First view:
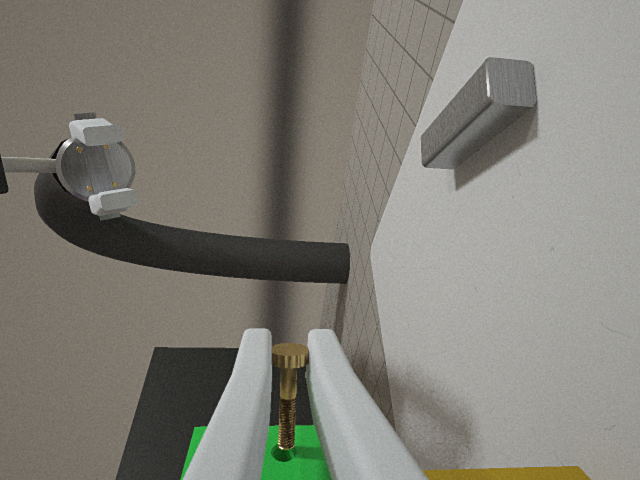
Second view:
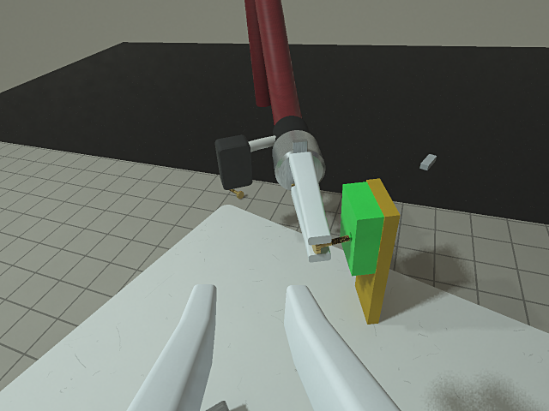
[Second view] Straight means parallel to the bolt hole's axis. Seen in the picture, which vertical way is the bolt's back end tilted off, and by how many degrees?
Down, 7°

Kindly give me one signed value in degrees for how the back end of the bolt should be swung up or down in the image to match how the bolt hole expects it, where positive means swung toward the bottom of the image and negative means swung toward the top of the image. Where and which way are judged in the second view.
-7°

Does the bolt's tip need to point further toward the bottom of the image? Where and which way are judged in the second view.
Yes

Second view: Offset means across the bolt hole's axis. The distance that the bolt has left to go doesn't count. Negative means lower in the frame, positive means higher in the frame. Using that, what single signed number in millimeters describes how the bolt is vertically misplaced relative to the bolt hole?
-1 mm

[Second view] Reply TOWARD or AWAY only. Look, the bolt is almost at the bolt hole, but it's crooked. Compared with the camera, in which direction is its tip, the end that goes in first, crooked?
AWAY
